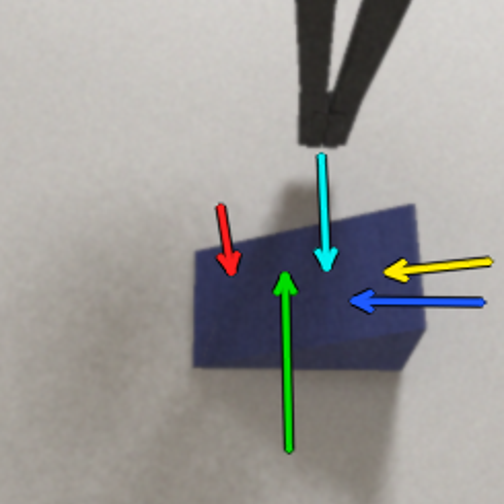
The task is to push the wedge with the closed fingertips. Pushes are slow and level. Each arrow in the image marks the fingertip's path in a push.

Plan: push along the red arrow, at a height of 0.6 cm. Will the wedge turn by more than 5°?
Yes.
